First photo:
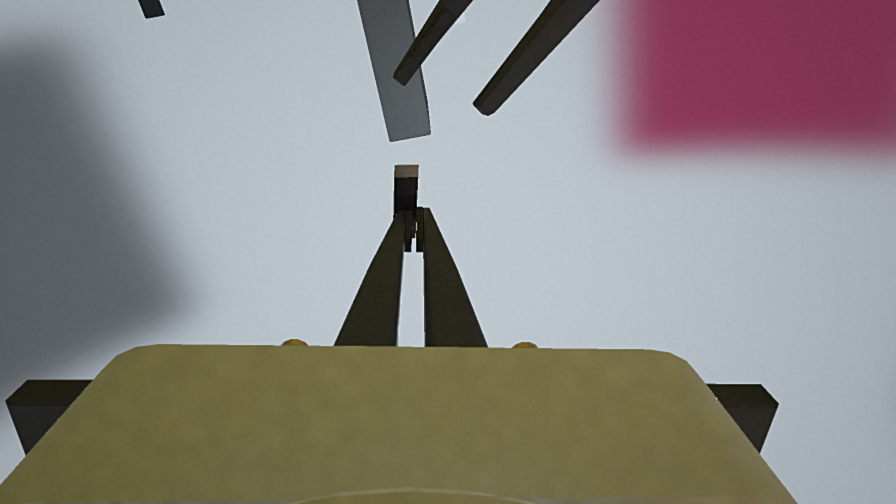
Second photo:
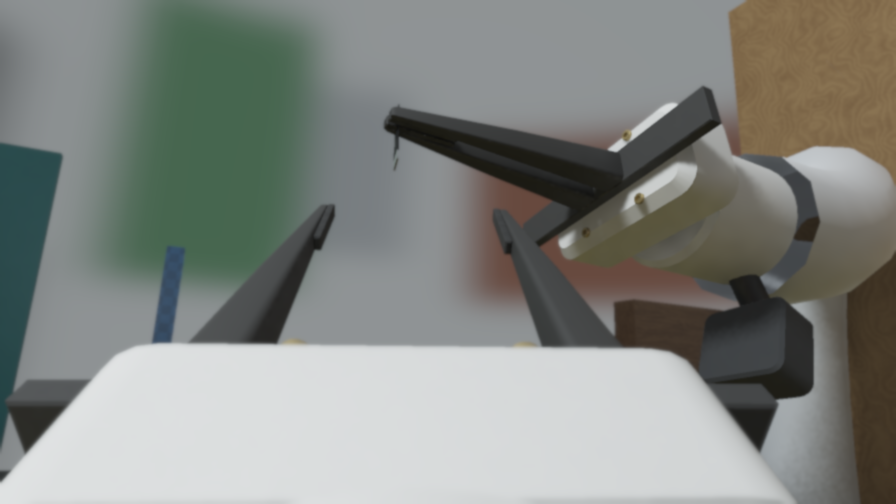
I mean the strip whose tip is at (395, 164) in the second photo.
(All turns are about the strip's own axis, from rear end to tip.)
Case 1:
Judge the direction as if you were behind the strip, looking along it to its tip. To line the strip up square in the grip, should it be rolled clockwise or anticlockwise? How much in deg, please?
anticlockwise, 12 degrees
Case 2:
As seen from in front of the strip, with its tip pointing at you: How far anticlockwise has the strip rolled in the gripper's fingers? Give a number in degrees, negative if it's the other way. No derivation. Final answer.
+12
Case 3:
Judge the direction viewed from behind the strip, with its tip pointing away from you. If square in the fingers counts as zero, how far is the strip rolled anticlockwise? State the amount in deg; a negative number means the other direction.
-12
